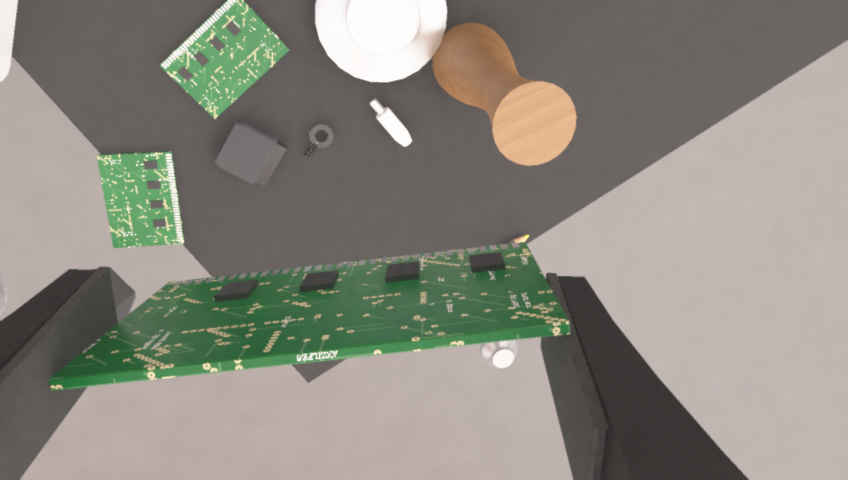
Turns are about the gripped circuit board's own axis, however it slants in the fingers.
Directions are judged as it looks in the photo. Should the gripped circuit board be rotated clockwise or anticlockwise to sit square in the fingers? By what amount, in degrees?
7° clockwise

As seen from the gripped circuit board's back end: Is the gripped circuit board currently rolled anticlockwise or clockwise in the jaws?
Anticlockwise

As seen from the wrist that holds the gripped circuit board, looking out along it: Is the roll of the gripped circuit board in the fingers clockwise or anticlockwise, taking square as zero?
Anticlockwise
